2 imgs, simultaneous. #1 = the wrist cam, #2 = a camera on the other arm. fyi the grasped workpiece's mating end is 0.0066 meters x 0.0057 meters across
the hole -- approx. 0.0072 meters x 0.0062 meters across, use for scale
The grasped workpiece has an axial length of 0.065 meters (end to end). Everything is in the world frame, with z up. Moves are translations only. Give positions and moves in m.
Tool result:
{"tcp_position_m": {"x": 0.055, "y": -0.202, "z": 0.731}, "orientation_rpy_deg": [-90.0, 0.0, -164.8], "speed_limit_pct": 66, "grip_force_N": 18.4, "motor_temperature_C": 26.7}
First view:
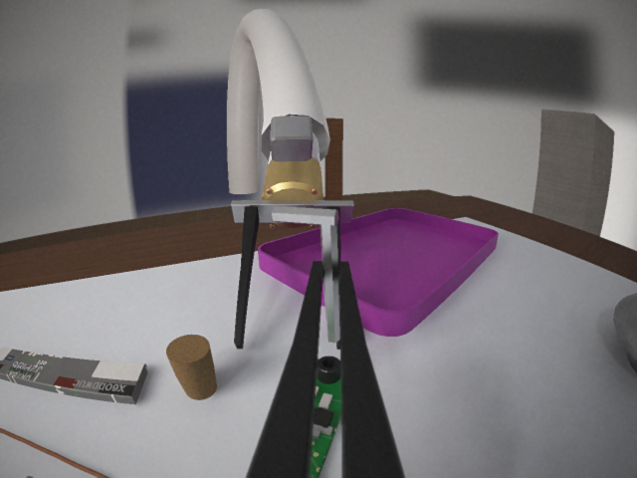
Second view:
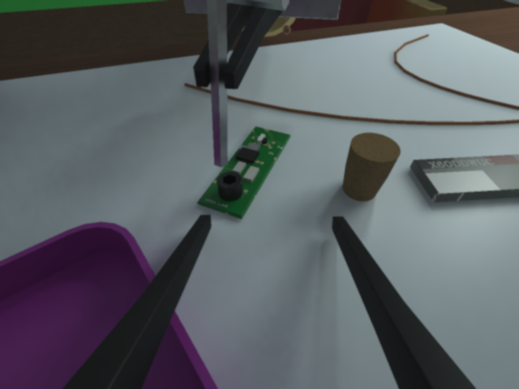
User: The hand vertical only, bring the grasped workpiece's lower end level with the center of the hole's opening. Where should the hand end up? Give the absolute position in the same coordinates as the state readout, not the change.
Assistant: {"x": 0.055, "y": -0.202, "z": 0.718}
